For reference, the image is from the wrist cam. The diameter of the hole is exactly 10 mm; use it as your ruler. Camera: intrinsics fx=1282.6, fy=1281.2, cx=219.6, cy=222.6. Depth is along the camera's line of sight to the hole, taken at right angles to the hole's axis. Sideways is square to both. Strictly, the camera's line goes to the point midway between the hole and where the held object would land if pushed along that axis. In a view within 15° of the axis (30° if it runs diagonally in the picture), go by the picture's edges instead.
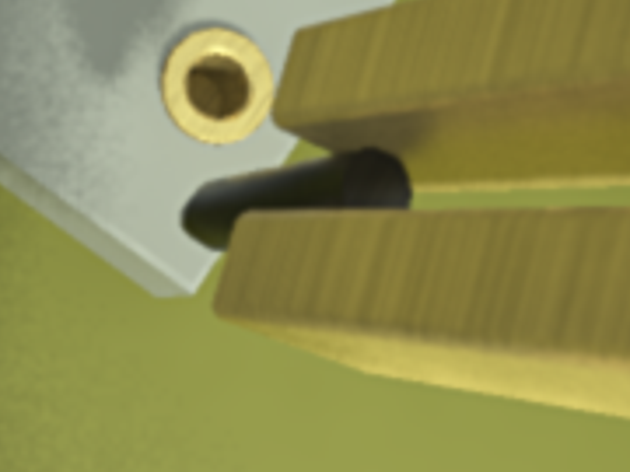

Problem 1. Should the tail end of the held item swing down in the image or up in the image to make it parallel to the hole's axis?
Up
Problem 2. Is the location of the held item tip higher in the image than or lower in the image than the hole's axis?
Lower
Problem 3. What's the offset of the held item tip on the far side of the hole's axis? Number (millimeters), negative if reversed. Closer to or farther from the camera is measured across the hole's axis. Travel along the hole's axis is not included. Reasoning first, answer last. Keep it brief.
Leading end at (198, 219), hole at (219, 84)
Gap along the axis ≈ 24.2 mm
Pushed straight in, it lands at (155, 232)
Its miss has a component of 123.5 px closer to the camera
Scale that way ≈ 6.48 px/mm
Offset = 123.5 / 6.48 = 19.1 mm
=> -19.1
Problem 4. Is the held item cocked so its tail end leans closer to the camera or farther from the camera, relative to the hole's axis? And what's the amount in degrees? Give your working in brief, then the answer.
Leading end at (198, 219)
30 mm back along its center line: (337, 196)
If it were straight, that would be at (271, 196)
The difference has a component of 62.5 px farther from the camera
At about 8.79 px/mm, that's 62.5 / 8.79 = 7.1 mm
Its tail end leans asin(7.1 / 30) = 14° that way, so its leading end points closer to the camera
=> Farther, 14 deg
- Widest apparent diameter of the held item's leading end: 43 px
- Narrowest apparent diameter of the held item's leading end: 36 px
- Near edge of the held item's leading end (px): (181, 228)
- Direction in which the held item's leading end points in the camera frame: [-0.52, 0.08, 0.85]
